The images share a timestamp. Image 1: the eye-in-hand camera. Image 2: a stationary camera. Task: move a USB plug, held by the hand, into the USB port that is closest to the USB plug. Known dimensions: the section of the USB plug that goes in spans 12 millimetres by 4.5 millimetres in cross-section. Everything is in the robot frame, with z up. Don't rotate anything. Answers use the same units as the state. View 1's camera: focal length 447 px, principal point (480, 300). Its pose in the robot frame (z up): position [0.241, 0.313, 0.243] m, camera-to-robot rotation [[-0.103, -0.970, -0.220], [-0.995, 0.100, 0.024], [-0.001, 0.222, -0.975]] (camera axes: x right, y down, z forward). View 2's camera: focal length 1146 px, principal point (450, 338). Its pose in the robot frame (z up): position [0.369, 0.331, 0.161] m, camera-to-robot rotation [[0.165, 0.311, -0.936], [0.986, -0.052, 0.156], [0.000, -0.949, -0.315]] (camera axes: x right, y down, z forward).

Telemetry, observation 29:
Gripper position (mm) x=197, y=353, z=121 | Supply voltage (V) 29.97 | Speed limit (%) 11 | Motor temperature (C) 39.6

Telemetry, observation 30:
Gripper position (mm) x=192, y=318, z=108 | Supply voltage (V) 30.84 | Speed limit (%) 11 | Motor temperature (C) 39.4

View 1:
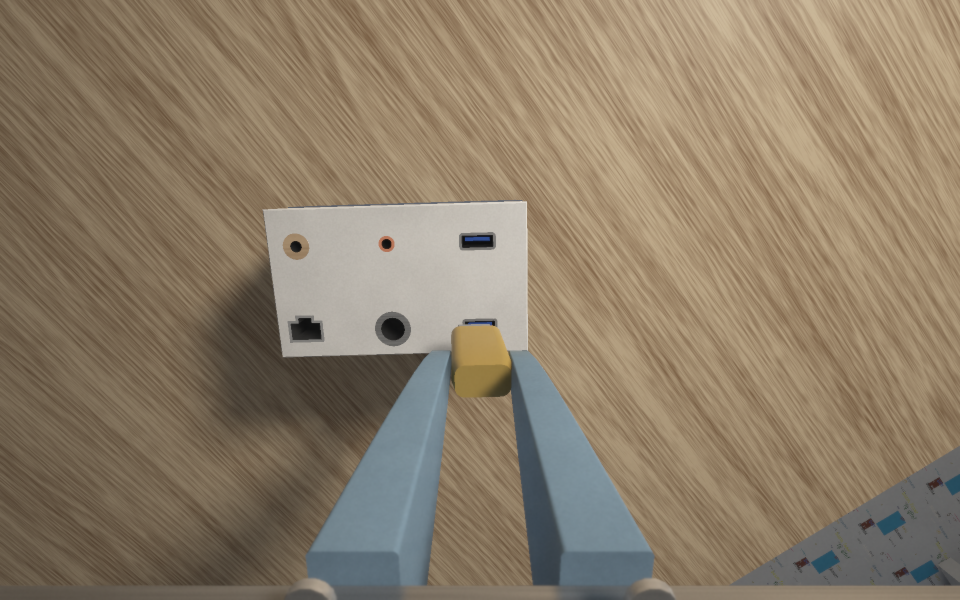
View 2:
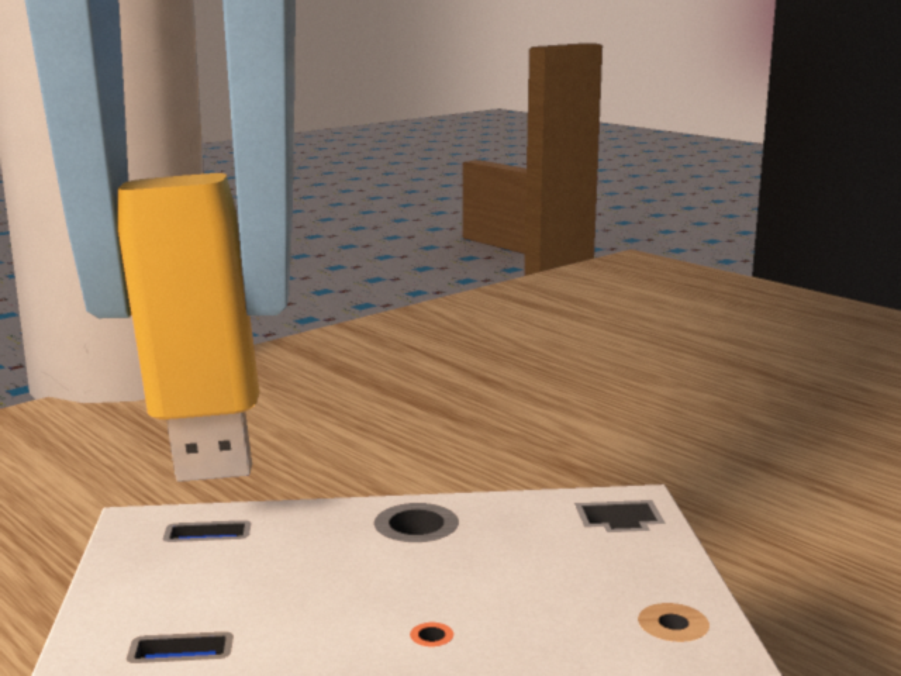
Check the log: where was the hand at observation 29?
x=197, y=353, z=121
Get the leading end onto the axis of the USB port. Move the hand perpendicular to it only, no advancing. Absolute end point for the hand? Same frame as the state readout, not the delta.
x=190, y=316, z=108
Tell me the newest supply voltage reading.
30.84 V
